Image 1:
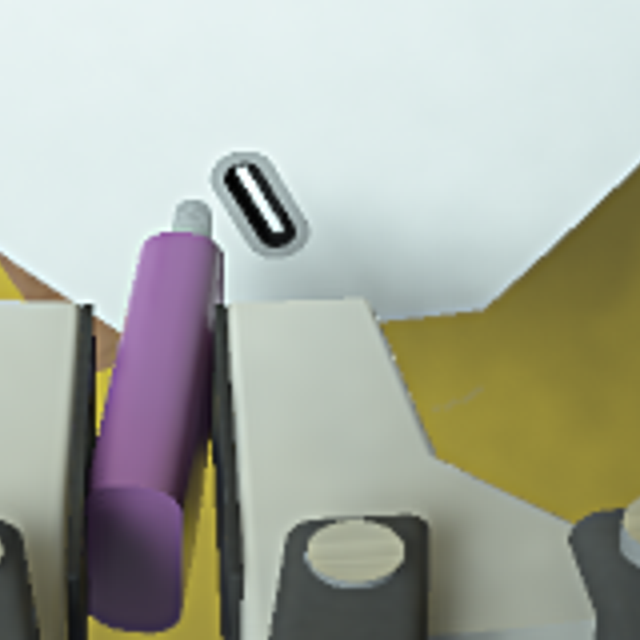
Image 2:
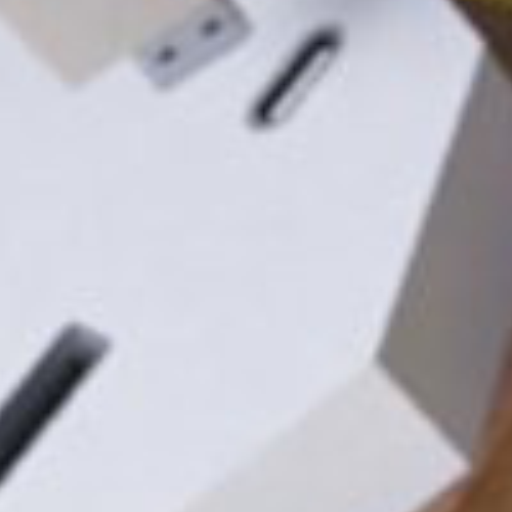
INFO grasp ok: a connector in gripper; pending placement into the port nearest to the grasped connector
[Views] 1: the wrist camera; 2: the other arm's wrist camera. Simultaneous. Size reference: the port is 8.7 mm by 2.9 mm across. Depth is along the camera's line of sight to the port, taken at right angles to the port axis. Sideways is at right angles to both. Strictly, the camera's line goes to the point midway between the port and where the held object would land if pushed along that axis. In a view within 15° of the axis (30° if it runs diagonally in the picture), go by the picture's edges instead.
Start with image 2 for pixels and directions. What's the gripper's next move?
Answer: Tilt the connector's back end 2 degrees left and 7 degrees away from the camera, pivoting on its leading end. Turn it 27 degrees counterclockwise, as seen from its back end. Shift the connector 4 mm right and 5 mm away from the camera. Then guide it straight in.
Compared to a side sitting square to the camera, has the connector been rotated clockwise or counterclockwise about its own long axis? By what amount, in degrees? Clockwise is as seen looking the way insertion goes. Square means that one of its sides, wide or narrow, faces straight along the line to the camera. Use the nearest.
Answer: clockwise, 7 degrees
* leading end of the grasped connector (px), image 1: [193, 243]
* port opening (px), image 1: [260, 205]
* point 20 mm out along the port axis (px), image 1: [277, 362]
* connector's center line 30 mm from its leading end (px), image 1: [136, 546]
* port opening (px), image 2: [295, 77]
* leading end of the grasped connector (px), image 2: [204, 57]
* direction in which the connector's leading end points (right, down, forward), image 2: [0.30, 0.59, 0.75]
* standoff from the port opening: 10 mm
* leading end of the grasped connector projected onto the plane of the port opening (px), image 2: [277, 142]
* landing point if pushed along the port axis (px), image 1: [190, 169]
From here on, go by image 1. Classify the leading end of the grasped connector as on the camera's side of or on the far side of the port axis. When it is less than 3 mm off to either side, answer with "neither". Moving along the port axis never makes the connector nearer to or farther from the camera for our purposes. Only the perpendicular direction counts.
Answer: camera's side
